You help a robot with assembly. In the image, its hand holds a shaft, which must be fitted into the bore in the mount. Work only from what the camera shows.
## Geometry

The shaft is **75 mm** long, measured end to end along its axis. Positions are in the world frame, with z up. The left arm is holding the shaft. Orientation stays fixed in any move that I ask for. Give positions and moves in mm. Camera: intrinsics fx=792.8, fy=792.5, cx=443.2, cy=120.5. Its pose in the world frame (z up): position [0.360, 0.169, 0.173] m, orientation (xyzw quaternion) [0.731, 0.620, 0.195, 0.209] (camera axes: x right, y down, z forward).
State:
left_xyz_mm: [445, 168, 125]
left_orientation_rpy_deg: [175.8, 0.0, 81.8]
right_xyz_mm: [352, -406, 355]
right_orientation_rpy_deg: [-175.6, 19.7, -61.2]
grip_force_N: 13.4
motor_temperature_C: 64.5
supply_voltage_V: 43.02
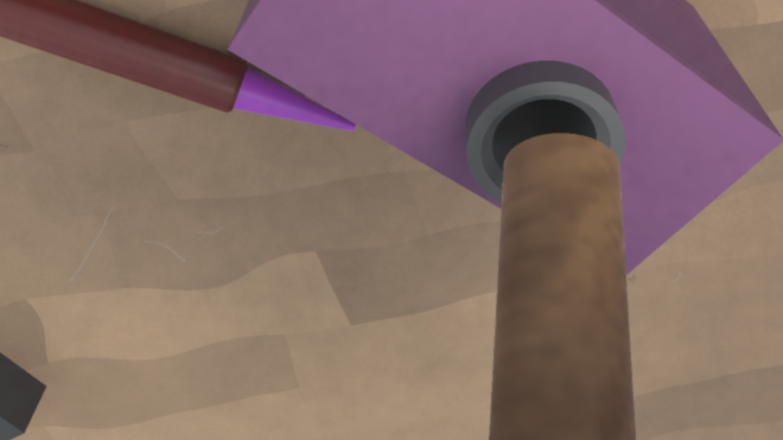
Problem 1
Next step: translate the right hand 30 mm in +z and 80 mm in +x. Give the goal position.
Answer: [432, -406, 385]
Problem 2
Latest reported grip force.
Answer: 13.4 N
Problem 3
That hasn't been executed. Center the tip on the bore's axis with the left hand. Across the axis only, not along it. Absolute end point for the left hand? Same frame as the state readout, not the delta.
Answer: [452, 167, 125]
